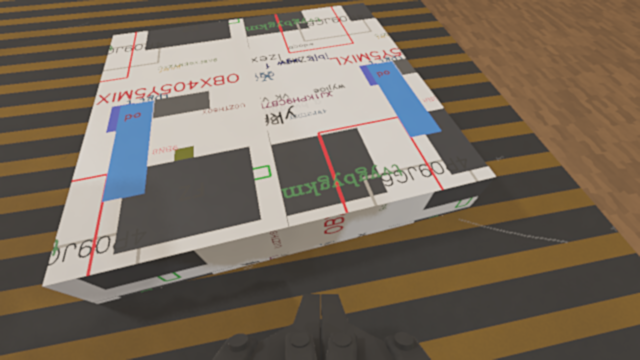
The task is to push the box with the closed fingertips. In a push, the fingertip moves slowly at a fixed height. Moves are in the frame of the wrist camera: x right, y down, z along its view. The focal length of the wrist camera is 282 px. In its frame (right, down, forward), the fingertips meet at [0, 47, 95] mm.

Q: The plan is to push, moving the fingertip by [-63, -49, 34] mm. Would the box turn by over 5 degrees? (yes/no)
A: yes

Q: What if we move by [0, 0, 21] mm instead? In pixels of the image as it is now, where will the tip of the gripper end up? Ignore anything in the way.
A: [320, 293]
